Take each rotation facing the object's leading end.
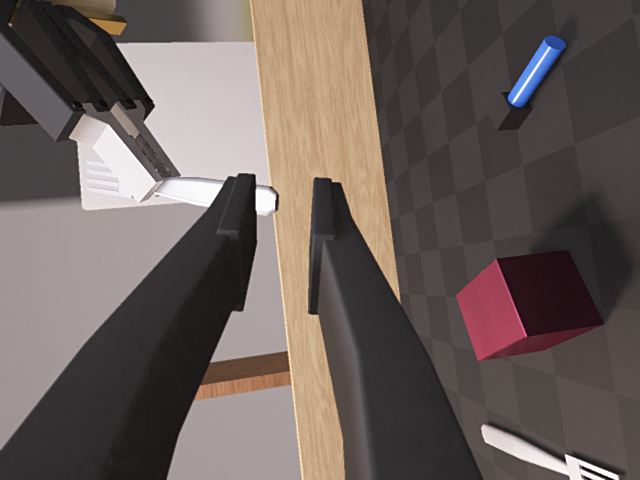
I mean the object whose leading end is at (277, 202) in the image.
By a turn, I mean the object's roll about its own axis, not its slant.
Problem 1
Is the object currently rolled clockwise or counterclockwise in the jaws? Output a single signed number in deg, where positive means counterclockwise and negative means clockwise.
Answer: -10.6
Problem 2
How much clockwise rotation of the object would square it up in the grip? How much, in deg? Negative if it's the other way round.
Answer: -10.6
